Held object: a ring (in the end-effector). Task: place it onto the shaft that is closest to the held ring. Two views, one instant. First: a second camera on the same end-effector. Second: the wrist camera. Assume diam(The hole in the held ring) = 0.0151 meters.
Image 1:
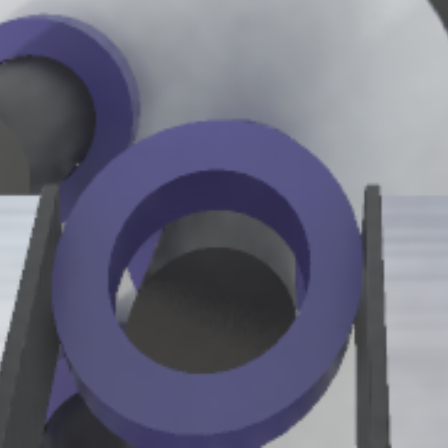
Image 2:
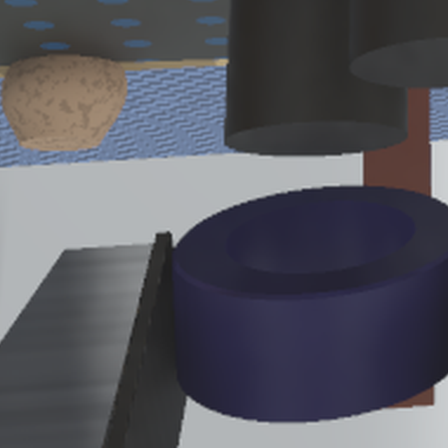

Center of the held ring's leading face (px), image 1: (211, 303)
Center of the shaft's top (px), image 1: (212, 336)
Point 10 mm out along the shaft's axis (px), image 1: (206, 369)
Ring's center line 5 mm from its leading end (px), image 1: (210, 285)
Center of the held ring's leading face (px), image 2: (321, 234)
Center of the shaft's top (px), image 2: (316, 140)
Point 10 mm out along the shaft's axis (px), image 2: (314, 271)
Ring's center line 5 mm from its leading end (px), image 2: (323, 295)
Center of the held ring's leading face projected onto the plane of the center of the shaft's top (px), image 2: (322, 149)
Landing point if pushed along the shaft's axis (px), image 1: (214, 284)

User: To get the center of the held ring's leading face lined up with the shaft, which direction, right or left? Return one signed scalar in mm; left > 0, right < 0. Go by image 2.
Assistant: 0

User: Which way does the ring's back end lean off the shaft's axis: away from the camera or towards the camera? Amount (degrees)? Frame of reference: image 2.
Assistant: Away, 28°

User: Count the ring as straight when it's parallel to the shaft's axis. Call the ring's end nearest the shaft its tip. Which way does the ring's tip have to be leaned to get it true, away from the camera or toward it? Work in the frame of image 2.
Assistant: Away

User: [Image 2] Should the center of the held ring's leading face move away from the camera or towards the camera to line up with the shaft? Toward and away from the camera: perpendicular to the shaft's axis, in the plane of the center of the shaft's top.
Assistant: Towards

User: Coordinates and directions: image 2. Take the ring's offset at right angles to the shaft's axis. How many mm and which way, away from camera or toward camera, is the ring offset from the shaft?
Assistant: 4 mm away from the camera.

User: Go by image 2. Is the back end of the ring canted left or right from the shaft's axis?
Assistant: Right

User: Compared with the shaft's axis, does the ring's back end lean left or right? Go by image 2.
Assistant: Right
